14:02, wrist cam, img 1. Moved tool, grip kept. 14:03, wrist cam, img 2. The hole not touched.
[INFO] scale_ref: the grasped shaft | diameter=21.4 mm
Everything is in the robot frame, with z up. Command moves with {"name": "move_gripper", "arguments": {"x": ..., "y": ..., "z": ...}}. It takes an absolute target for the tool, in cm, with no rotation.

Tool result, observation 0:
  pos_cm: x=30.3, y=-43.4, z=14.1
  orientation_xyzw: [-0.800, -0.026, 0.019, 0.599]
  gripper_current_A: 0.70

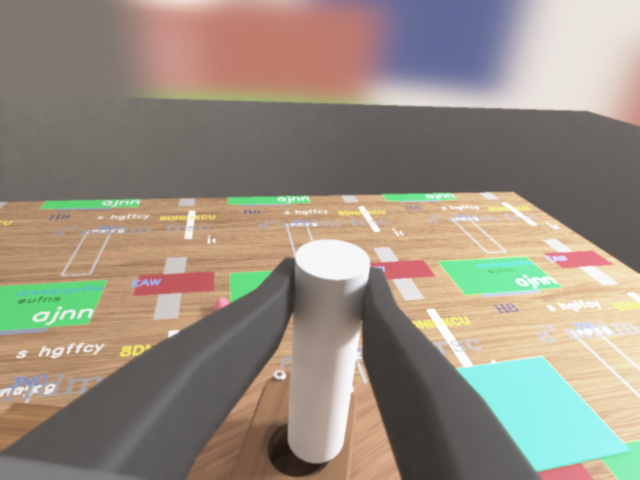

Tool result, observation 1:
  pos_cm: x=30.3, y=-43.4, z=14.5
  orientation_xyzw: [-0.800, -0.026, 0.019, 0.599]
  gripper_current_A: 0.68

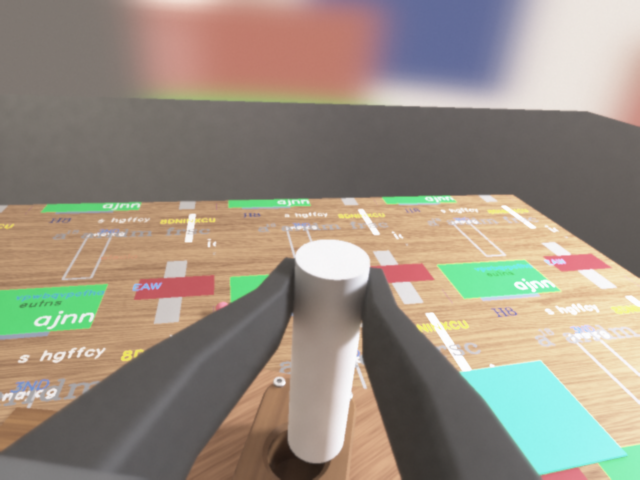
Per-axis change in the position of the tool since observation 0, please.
x=0.0, y=0.0, z=0.4
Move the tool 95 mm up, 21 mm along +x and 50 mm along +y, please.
{"name": "move_gripper", "arguments": {"x": 32.4, "y": -38.4, "z": 24.0}}
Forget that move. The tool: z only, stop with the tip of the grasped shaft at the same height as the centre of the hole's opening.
{"name": "move_gripper", "arguments": {"x": 30.3, "y": -43.4, "z": 13.8}}
